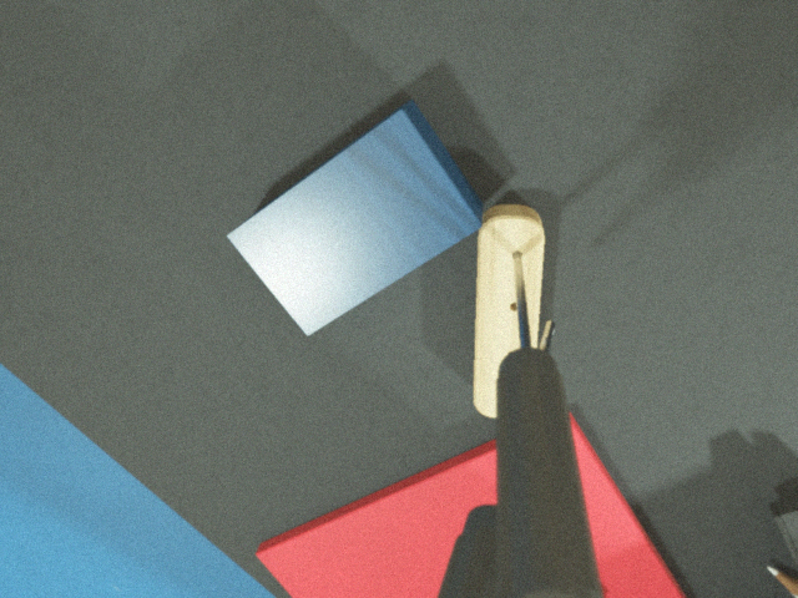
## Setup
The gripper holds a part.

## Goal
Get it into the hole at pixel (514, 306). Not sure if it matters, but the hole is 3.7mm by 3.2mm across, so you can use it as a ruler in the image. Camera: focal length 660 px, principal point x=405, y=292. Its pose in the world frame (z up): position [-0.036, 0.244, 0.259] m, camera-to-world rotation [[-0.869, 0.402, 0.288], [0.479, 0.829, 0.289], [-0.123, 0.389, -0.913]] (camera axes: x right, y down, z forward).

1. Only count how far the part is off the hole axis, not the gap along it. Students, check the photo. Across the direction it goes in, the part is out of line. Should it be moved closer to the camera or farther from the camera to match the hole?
Farther

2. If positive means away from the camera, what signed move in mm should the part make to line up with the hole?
+2.3 mm

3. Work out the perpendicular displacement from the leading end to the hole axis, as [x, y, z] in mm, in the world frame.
[11.2, -1.4, 0.0]

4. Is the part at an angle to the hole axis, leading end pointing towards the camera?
Yes

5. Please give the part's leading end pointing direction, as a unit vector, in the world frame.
[-0.23, -0.01, -0.97]

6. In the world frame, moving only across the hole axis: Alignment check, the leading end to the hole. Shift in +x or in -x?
+x

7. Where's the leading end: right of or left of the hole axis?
Right

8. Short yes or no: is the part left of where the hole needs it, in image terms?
No

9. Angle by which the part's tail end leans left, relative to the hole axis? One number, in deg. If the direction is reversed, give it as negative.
12.5

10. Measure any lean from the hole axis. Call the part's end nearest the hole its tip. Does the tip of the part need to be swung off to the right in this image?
No.

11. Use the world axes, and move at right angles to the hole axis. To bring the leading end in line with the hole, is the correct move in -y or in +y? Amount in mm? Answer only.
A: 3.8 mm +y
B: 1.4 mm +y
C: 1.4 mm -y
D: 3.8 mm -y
C

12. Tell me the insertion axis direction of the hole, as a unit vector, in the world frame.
[0.00, 0.00, -1.00]

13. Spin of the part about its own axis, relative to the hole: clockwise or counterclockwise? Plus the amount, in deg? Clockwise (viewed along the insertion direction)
Unclear from this view: somewhere between 30.0 degrees clockwise and 7.0 degrees counterclockwise. I'd look again from closer, or from another side.

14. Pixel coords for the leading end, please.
x=551, y=324

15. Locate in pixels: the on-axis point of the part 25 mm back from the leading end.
x=539, y=370

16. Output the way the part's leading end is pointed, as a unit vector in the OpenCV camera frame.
[0.32, -0.48, 0.82]

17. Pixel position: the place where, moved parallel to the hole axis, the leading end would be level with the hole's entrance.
x=546, y=297

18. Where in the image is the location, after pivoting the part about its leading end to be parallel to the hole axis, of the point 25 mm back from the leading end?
x=558, y=363

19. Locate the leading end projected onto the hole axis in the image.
x=516, y=334

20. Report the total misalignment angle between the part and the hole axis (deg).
13.3
